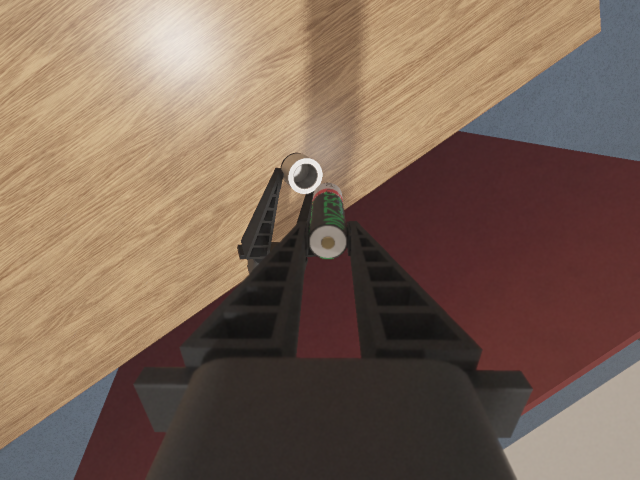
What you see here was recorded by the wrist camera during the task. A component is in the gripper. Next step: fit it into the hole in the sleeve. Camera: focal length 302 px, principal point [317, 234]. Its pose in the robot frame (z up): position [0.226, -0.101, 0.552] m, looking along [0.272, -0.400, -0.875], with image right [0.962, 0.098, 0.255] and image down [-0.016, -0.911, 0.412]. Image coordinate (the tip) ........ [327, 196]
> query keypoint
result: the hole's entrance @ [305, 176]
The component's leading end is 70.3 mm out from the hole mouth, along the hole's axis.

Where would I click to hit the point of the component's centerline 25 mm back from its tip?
[327, 209]

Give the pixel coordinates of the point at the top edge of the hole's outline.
[305, 164]

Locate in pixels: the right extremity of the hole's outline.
[317, 175]

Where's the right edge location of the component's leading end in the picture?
[342, 196]

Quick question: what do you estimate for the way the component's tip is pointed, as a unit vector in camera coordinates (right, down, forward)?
[0.03, -0.45, 0.89]

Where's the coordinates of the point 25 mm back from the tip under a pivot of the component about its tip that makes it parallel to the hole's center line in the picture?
[342, 207]

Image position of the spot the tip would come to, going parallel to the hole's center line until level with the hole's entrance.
[297, 173]

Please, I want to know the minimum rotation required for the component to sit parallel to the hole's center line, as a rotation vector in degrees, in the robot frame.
[-3, 23, 0]

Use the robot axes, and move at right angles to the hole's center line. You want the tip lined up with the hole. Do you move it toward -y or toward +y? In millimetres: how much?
3 mm -y

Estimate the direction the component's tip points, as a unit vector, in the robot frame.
[0.28, 0.06, -0.96]

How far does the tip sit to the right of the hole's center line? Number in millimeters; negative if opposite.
-8

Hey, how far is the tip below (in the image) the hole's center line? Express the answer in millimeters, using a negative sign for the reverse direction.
-4

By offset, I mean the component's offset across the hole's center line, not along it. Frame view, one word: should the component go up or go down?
down

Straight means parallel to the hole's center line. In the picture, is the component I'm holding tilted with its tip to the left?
No

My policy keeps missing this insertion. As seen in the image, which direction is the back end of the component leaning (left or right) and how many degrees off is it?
Left, 23 degrees

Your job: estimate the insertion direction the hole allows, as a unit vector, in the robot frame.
[-0.12, 0.00, -0.99]
